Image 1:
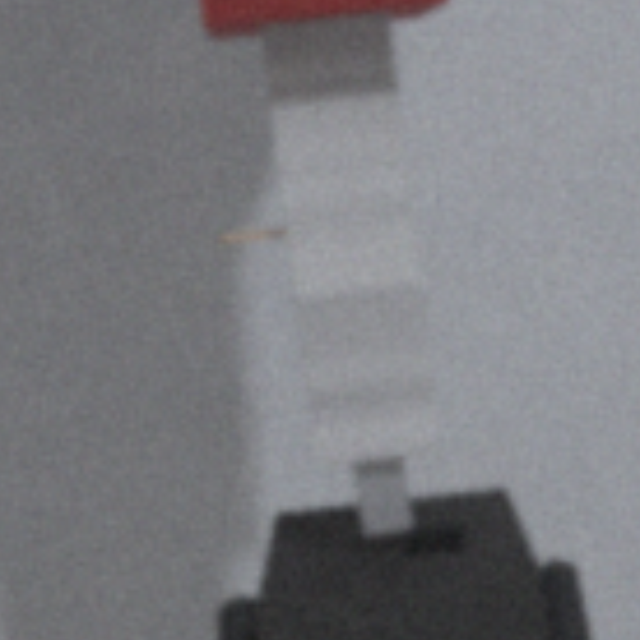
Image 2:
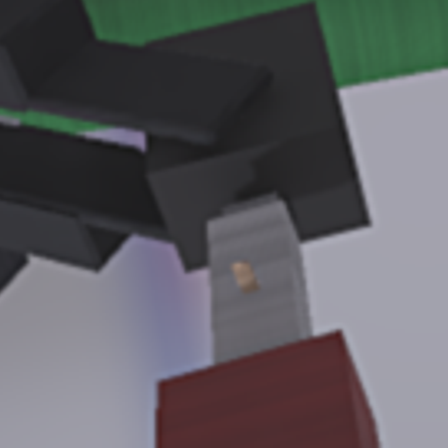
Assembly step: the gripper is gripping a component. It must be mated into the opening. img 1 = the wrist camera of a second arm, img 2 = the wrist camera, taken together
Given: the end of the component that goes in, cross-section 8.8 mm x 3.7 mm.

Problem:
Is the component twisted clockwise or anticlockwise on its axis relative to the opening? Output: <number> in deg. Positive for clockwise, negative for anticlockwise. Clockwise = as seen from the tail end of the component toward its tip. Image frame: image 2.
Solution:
-3
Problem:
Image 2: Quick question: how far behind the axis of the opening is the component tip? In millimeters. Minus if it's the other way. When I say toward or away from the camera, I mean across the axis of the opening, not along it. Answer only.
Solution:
-4
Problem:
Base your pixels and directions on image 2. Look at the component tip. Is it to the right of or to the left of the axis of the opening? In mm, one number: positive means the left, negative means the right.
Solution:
1
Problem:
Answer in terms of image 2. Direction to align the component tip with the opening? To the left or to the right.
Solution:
Right
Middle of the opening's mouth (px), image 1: (433, 539)
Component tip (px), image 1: (384, 520)
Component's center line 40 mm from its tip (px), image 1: (323, 33)
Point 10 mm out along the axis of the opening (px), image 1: (422, 419)
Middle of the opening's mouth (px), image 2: (261, 217)
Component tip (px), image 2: (252, 209)
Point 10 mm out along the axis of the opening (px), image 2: (267, 258)
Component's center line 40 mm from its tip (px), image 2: (269, 396)
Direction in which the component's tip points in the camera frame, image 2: [-0.17, -0.57, 0.80]
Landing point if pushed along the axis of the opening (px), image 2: (251, 200)
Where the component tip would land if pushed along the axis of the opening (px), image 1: (387, 546)
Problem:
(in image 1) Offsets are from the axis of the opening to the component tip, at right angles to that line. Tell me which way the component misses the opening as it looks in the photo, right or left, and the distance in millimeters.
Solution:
Left, 4 millimeters
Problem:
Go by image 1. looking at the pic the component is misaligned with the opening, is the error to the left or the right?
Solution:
to the left
